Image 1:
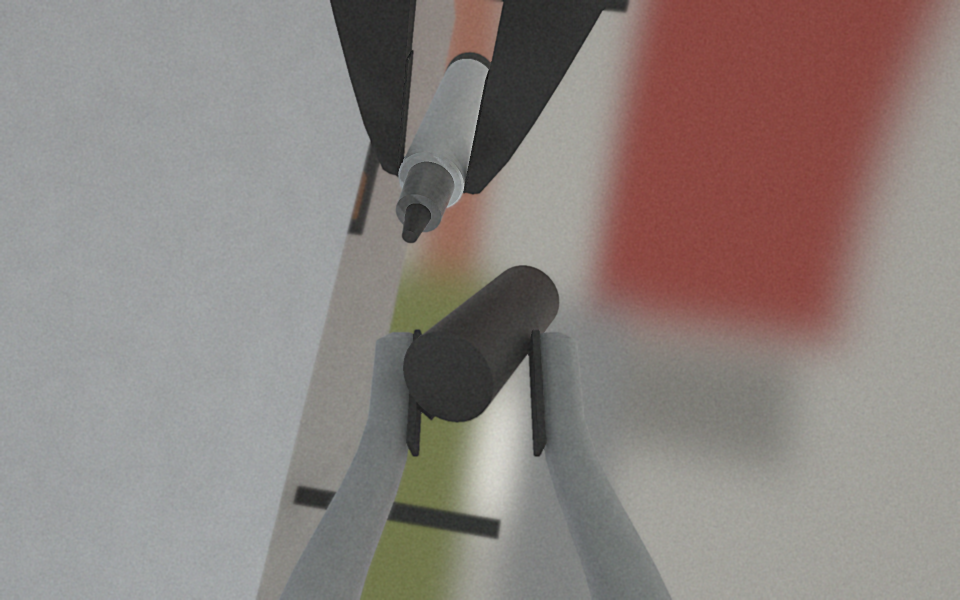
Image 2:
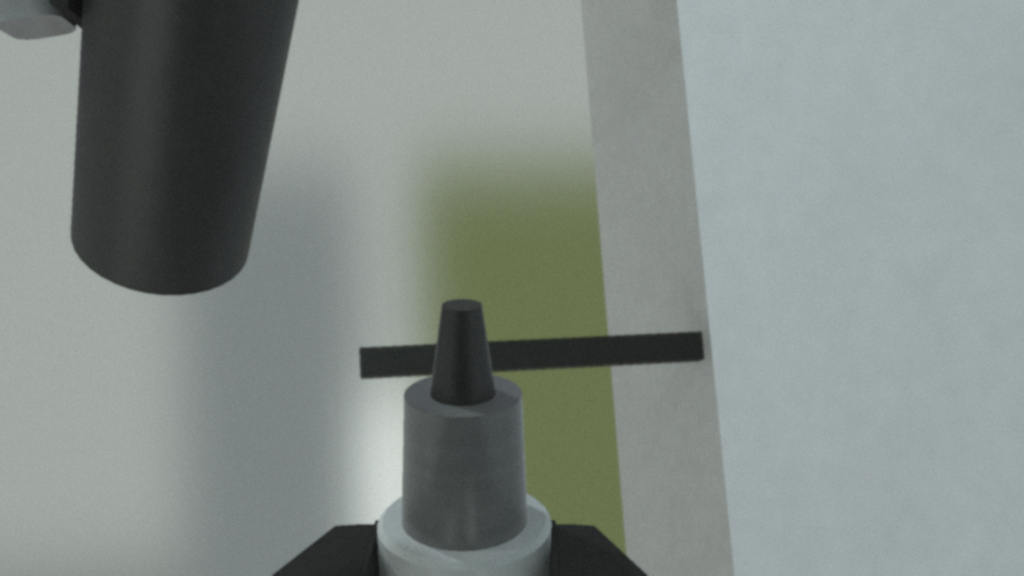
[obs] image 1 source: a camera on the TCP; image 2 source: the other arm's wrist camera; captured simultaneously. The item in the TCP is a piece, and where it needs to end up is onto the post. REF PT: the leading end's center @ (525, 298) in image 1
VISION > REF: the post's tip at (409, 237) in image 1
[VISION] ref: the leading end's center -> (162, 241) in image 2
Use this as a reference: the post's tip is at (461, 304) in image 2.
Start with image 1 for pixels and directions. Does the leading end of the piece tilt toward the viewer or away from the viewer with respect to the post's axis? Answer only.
away
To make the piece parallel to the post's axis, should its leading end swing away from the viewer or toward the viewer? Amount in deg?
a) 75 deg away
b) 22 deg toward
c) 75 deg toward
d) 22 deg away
b
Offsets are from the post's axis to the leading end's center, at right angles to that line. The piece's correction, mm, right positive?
-32.3 mm
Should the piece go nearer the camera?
Yes
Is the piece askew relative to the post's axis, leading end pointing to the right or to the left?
right
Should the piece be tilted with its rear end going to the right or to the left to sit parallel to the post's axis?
right
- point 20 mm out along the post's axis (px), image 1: (387, 292)
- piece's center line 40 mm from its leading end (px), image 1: (462, 362)
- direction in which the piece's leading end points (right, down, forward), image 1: [0.38, -0.31, 0.87]
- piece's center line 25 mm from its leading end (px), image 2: (189, 29)
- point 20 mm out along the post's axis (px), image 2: (459, 105)
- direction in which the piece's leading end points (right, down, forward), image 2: [-0.32, 0.74, 0.60]
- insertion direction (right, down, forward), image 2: [0.00, 0.96, 0.29]
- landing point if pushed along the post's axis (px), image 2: (167, 286)
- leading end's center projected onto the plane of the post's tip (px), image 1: (527, 285)
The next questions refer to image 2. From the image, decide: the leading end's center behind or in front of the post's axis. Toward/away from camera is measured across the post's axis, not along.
behind
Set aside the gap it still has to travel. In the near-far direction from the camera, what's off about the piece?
It's too far from the camera.
